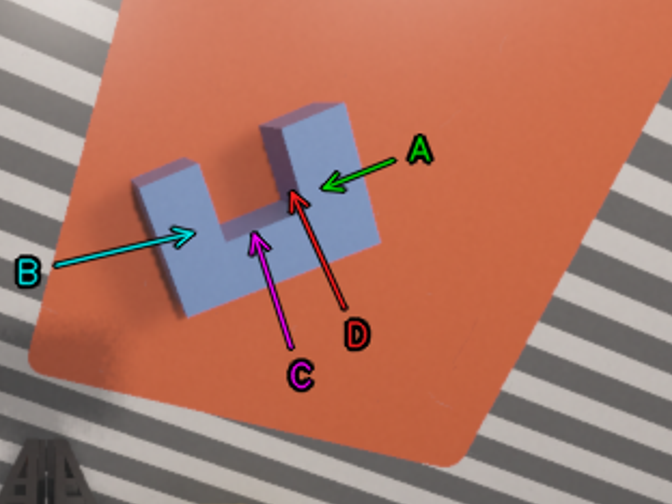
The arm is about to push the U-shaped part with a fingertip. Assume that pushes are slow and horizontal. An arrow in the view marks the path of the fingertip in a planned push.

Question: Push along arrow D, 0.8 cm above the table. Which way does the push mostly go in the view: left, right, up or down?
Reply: up

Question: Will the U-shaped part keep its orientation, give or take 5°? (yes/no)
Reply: no
